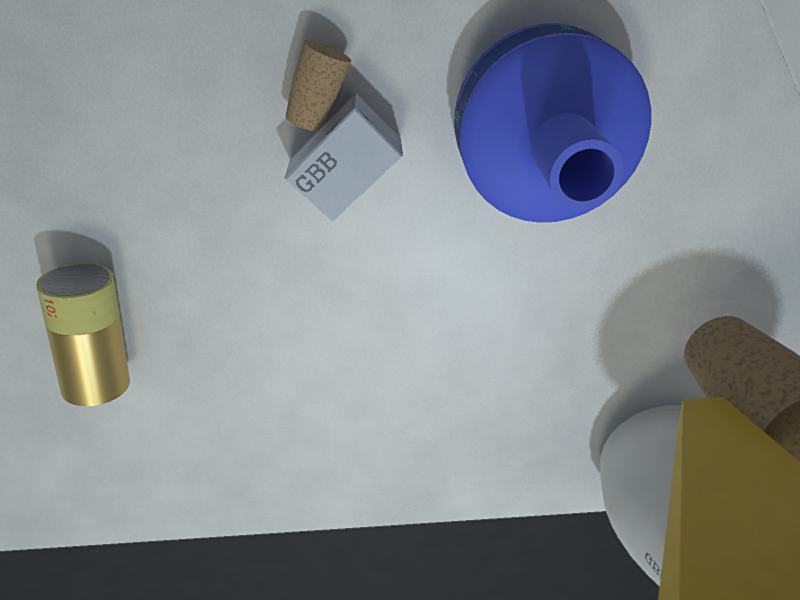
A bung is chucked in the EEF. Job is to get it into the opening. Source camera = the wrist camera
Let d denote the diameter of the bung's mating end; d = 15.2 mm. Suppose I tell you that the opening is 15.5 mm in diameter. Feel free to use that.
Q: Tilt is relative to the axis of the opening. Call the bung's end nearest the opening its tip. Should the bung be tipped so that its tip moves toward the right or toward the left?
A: Its tip should move toward the right.
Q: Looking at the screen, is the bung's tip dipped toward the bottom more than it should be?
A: Yes
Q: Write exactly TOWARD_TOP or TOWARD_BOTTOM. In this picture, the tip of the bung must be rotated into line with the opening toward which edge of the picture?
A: TOWARD_TOP
